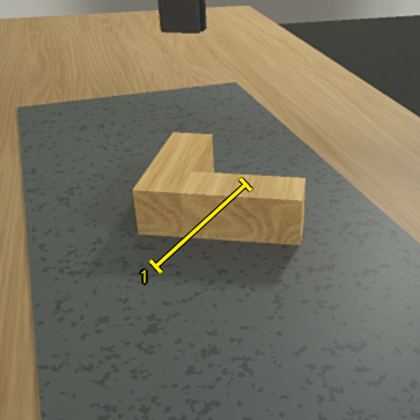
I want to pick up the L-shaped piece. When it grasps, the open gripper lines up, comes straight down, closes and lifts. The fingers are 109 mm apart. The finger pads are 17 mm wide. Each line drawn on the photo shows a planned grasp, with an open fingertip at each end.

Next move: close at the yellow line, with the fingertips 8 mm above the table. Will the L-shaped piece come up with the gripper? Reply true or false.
true
